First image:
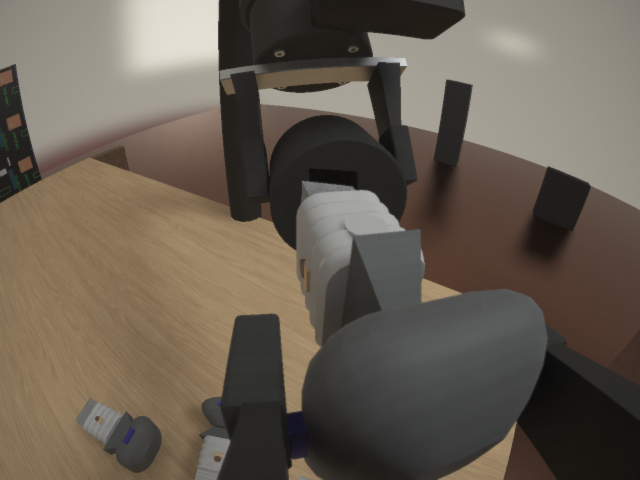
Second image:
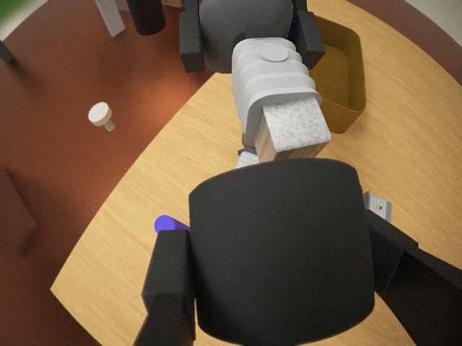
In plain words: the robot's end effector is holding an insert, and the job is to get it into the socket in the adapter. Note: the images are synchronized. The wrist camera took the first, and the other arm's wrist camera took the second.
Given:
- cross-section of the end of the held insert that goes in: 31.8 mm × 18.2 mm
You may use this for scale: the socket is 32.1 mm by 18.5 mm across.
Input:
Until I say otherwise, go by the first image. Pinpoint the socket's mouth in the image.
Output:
(335, 203)

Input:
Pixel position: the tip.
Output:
(325, 217)

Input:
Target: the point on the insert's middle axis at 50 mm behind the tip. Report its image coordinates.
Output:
(374, 318)

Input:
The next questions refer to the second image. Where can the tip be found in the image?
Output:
(292, 162)

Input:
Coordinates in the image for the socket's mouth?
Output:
(282, 188)

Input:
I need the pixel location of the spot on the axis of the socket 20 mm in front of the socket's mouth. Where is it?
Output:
(273, 135)

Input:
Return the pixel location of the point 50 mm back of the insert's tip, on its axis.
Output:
(258, 63)

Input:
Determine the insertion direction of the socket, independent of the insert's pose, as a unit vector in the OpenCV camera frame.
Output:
[0.08, 0.95, -0.30]

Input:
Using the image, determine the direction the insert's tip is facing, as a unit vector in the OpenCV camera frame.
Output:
[0.17, 0.94, -0.29]

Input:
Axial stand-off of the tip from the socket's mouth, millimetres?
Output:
9.2 mm

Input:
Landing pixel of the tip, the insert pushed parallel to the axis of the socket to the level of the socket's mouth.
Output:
(297, 187)

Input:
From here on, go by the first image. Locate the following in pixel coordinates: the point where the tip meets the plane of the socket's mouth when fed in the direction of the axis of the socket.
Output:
(321, 205)

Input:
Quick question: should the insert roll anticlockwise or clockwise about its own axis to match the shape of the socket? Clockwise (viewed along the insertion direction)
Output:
Anticlockwise

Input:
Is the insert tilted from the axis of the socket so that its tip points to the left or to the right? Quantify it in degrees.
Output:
Left, 5°

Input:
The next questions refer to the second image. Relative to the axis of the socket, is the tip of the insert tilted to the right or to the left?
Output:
Right

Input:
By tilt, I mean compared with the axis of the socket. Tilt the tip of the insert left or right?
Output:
Left
